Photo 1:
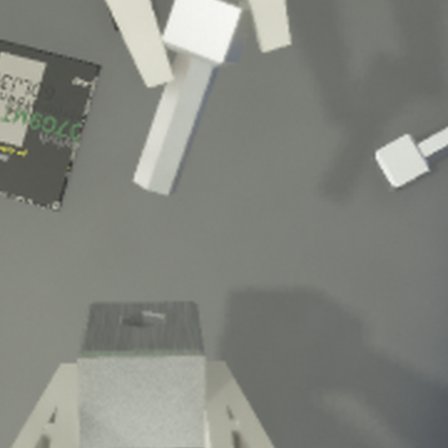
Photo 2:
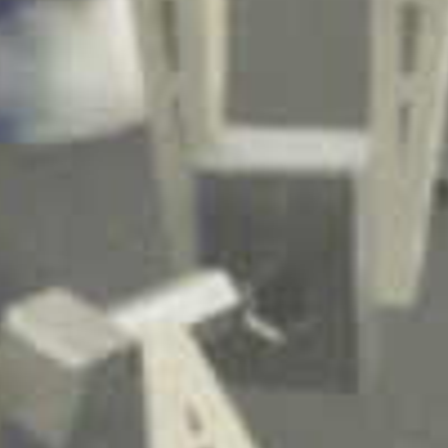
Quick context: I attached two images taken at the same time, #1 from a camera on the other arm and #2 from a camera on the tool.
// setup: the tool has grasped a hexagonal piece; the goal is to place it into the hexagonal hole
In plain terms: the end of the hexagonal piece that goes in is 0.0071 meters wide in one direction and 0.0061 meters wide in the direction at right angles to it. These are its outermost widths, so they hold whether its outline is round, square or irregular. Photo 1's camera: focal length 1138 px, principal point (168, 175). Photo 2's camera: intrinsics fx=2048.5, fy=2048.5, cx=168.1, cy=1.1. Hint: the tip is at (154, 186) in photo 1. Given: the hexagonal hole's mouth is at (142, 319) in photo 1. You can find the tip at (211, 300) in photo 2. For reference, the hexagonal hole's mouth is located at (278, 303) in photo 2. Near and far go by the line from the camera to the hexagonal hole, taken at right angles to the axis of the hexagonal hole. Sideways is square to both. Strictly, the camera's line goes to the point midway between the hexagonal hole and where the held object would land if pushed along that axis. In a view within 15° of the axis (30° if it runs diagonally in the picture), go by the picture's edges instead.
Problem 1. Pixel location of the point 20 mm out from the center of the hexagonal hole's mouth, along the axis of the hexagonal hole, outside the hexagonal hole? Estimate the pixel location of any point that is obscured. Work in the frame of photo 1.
(140, 203)
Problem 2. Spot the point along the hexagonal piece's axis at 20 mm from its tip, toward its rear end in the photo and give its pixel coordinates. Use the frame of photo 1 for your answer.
(195, 66)
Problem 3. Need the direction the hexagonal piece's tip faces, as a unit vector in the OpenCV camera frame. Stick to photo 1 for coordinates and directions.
[-0.32, 0.92, 0.23]
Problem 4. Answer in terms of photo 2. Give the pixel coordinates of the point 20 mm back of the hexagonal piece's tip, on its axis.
(101, 350)
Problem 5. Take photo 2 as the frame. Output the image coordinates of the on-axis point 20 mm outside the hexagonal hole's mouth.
(244, 367)
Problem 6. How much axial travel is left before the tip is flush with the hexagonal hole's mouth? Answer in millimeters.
24.5 mm
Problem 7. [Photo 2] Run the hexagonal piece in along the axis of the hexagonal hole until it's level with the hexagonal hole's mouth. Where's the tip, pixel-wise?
(256, 228)
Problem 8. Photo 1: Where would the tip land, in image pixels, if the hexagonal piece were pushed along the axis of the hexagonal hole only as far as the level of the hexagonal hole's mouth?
(156, 336)
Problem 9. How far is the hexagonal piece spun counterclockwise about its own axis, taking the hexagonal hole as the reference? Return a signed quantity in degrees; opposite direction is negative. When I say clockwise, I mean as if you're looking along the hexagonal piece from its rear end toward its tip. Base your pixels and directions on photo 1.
-20
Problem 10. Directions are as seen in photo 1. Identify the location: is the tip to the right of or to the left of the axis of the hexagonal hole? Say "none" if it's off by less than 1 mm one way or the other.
Right
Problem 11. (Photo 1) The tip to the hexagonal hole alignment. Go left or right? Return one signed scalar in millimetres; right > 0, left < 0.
-2.3
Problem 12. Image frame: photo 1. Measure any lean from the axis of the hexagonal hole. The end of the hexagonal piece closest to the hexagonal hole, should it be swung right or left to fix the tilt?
It should be swung right.
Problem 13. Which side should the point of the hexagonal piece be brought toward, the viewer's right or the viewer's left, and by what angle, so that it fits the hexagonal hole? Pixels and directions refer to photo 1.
The viewer's right, 19°
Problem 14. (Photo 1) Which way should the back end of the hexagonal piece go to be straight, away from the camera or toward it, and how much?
Away from the camera, 4 degrees.
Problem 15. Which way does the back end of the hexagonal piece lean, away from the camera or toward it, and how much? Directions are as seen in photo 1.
Toward the camera, 4 degrees.
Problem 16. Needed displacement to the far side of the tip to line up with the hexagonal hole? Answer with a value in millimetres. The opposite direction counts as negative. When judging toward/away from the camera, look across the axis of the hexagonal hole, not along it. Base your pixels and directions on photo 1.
9.0
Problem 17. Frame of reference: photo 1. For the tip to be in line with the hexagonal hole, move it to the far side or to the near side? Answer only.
Far side
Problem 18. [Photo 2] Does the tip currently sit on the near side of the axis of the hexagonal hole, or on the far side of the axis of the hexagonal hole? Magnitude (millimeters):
6.7 mm to the near side
